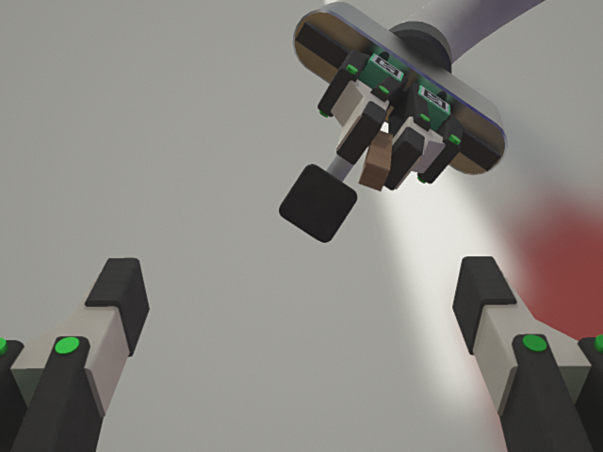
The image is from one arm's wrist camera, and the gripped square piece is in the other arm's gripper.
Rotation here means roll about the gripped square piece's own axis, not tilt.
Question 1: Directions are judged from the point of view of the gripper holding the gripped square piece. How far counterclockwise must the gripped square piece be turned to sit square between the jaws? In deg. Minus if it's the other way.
14.3
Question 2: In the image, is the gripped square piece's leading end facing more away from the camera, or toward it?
Toward
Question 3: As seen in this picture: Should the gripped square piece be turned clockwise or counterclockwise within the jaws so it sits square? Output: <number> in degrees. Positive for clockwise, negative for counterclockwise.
14.3
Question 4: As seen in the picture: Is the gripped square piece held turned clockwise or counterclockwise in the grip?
Counterclockwise
